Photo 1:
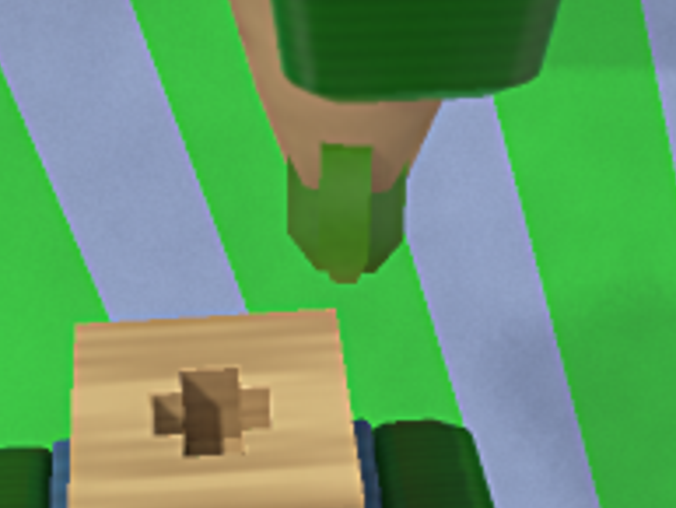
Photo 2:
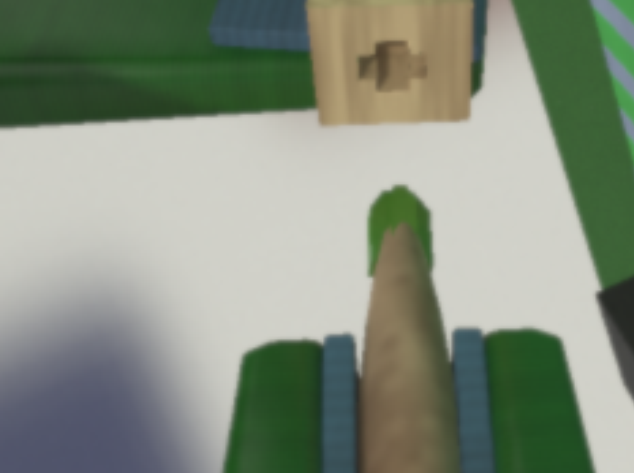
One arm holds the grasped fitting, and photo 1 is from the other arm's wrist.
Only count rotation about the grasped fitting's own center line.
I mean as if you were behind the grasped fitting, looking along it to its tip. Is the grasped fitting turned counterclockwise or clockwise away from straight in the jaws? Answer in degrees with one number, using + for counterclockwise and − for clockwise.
-10
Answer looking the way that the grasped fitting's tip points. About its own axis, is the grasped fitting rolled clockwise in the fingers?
Yes
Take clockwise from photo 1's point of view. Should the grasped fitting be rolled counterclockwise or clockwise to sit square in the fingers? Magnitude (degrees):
10° counterclockwise
